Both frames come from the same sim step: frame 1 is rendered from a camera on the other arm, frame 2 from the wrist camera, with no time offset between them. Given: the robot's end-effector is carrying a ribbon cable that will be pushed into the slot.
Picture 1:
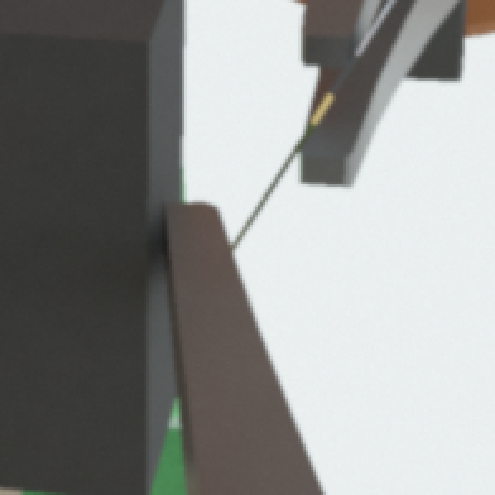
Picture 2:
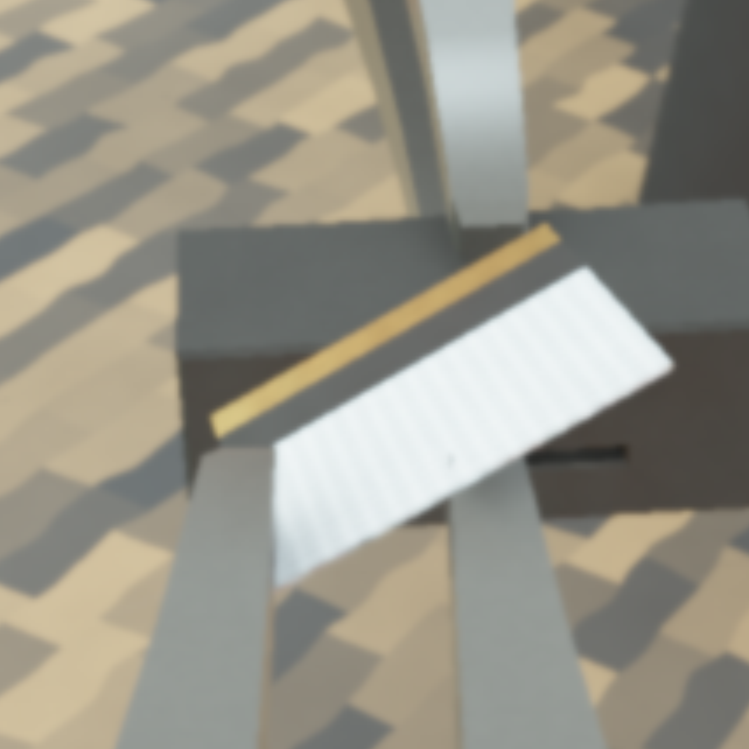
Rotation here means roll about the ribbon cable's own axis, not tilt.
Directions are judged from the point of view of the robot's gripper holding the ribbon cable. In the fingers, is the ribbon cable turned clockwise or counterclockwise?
Counterclockwise
